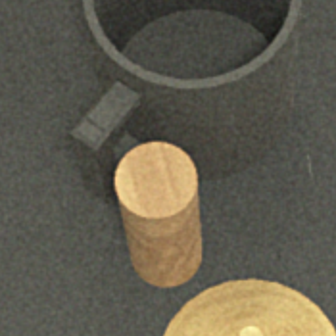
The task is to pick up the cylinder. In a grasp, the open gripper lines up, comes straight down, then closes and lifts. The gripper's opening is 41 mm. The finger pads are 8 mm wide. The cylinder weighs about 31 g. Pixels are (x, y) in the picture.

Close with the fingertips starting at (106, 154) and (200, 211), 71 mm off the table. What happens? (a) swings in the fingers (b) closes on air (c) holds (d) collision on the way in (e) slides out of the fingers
c
